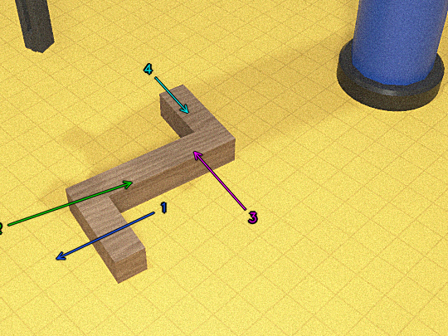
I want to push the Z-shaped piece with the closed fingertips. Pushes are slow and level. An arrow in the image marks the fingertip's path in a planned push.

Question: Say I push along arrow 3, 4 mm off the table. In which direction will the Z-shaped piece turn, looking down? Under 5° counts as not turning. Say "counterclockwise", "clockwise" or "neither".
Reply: counterclockwise
